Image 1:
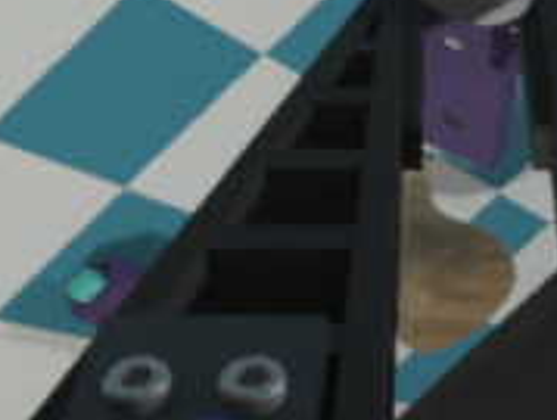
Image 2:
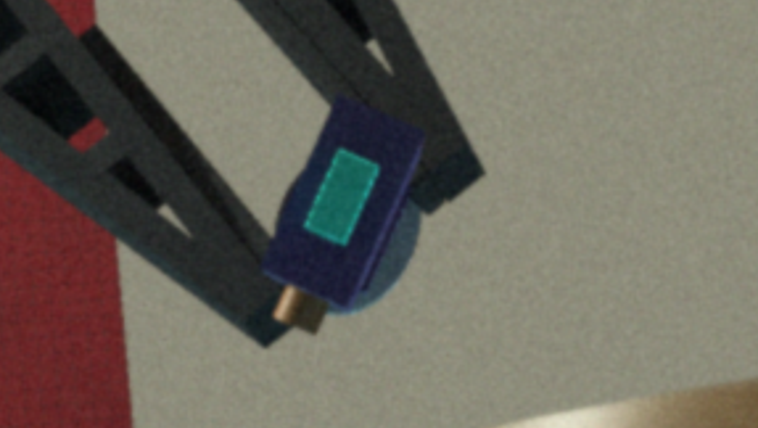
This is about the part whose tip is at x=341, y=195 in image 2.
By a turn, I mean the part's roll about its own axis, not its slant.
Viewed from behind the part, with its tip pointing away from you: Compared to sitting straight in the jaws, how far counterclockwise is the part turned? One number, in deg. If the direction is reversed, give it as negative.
-27
